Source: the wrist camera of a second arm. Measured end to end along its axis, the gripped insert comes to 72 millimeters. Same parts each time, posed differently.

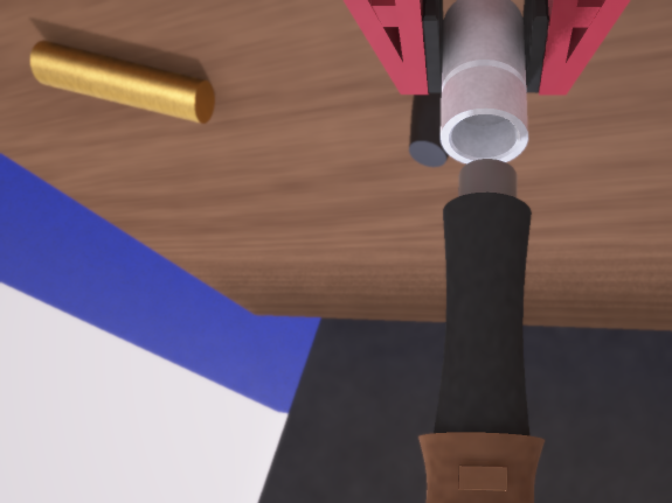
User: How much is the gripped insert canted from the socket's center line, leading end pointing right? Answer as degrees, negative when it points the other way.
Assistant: 2
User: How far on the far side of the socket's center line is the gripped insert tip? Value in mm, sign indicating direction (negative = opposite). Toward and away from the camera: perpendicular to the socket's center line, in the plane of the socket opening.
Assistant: 1.5

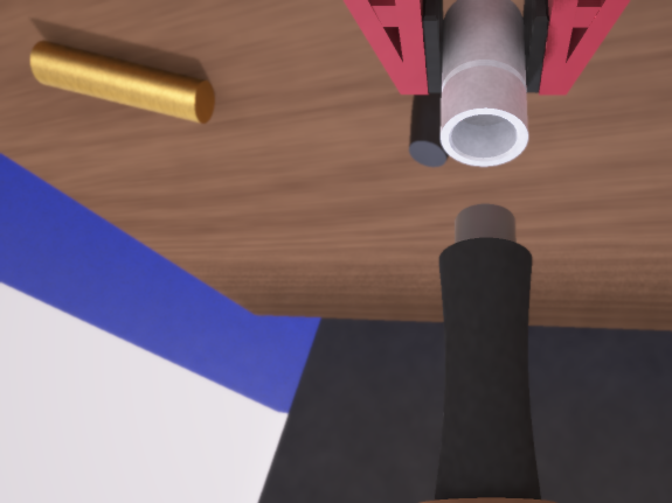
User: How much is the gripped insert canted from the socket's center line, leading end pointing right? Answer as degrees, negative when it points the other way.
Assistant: 0
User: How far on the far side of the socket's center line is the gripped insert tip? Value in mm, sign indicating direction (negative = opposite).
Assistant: 0.0

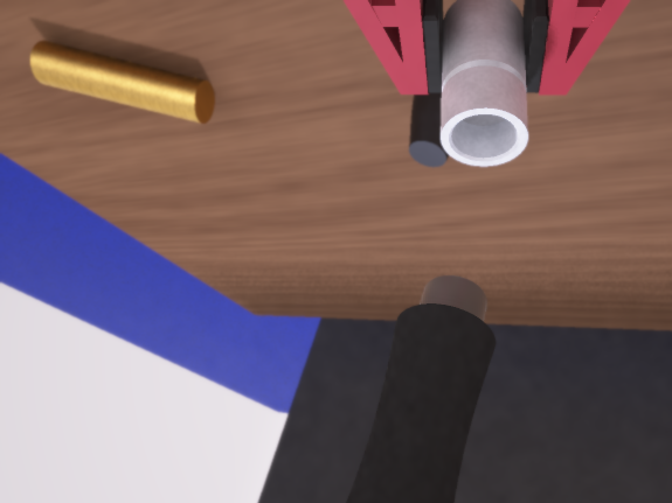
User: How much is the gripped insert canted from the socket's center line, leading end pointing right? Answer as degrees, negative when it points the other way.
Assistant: 11
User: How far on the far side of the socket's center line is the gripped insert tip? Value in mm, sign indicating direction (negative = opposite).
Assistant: -1.4
